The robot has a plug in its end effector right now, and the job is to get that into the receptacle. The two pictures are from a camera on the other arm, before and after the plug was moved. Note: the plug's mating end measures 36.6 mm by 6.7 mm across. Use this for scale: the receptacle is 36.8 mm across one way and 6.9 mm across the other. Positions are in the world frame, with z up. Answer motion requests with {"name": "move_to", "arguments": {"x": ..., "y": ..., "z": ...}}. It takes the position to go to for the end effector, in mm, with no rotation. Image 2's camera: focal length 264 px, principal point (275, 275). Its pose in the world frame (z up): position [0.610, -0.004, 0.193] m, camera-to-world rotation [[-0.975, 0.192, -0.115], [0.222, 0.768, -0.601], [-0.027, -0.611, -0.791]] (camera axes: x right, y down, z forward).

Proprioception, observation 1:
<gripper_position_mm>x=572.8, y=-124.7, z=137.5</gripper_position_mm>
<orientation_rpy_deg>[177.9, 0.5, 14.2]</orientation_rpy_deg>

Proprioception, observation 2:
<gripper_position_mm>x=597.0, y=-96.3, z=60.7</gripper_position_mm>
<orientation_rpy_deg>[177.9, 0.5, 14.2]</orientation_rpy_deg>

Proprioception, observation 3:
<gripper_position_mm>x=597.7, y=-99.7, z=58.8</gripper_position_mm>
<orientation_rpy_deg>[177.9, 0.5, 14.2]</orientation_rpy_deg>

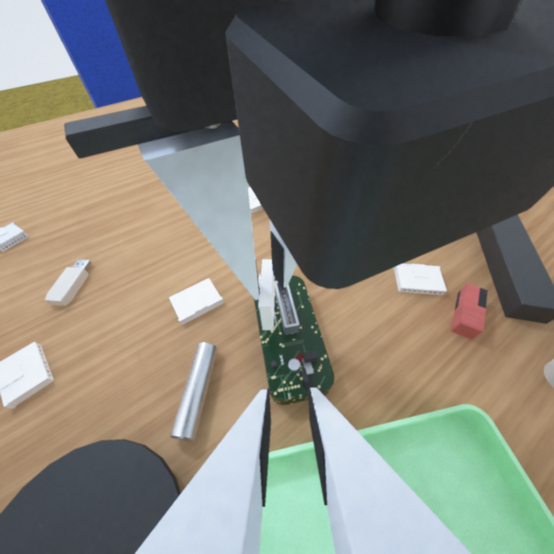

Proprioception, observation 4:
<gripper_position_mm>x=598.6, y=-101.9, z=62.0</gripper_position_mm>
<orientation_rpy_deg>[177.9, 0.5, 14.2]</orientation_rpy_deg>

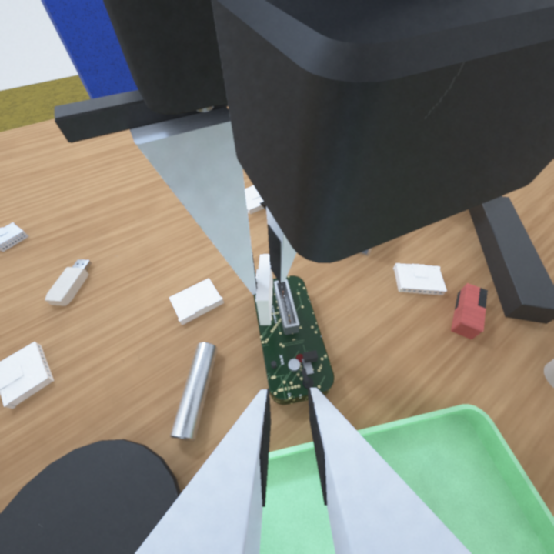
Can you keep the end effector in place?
{"name": "move_to", "arguments": {"x": 598.6, "y": -101.9, "z": 62.0}}
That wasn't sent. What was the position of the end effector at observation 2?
x=597.0, y=-96.3, z=60.7
